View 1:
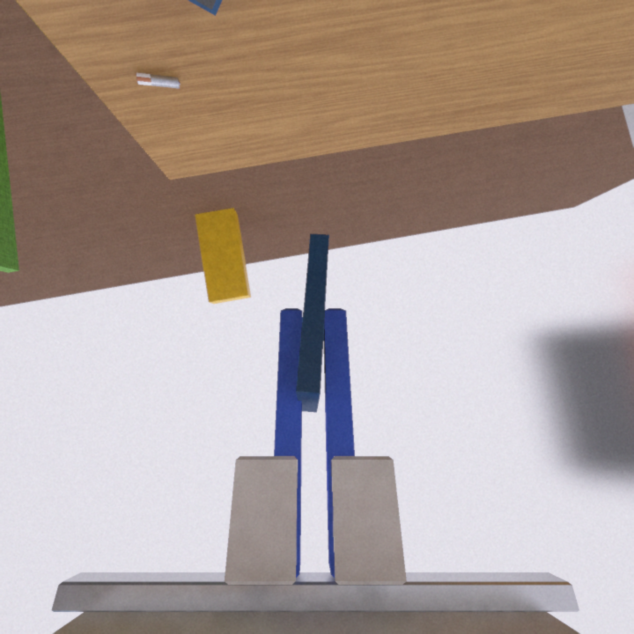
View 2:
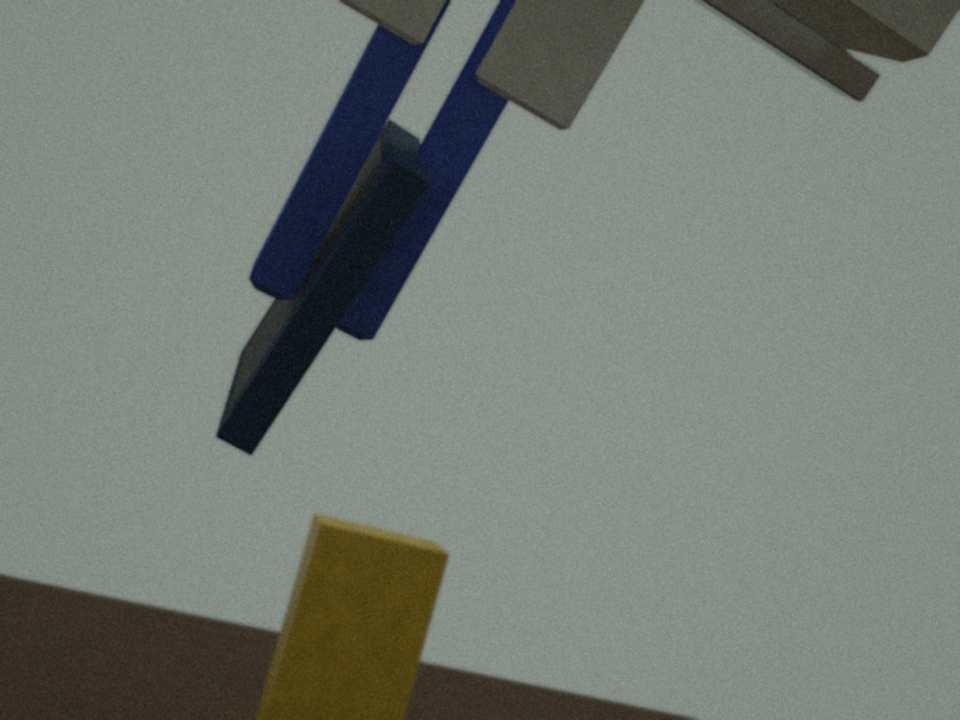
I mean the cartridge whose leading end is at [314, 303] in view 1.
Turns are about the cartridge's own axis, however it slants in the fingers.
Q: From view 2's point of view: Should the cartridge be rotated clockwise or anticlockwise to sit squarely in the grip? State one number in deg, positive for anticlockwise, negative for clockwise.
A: 4

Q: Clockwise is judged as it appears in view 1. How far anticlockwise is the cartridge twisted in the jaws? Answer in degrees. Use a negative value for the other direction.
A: -4

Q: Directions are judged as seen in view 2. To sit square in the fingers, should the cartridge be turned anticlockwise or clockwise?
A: Anticlockwise

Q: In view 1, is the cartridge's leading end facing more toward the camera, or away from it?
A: Toward

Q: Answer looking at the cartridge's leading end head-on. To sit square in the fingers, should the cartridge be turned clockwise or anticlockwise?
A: Anticlockwise
